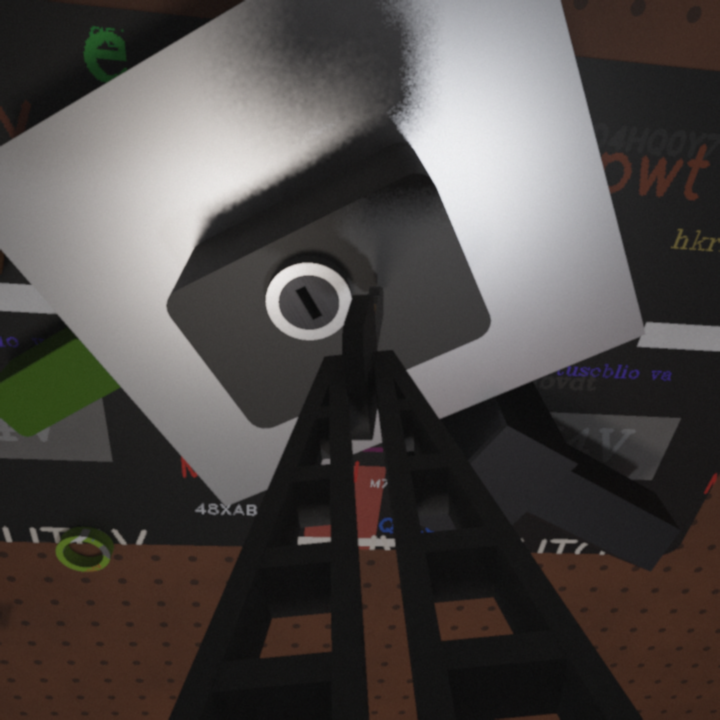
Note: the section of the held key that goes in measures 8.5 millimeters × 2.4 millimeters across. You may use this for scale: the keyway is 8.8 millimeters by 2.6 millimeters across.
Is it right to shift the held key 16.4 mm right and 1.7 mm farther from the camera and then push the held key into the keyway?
Not yet. That move goes the wrong way. Tilt the held key's rear end 8.5° right and 6.0° farther from the camera, pivoting on its tip. Roll it 21.4° counterclockwise, as seen from its rear end. Shift the held key 16.4 mm left and 1.7 mm farther from the camera. Then slide it straight in.
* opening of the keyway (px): [309, 303]
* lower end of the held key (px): [378, 292]
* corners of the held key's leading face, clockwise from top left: [372, 287], [382, 287], [383, 297], [373, 297]
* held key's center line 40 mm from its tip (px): [361, 370]
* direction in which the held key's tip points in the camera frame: [0.10, -0.44, 0.89]
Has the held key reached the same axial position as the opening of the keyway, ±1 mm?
yes
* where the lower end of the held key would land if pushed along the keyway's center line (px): [378, 291]
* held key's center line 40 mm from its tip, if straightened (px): [396, 389]
